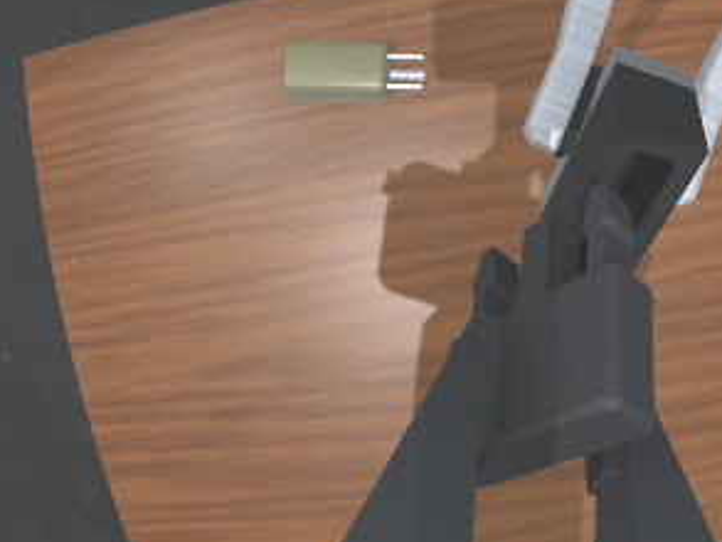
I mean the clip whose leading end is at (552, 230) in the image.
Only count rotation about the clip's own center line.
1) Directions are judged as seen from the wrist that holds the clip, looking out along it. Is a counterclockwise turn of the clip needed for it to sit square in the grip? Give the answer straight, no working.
yes
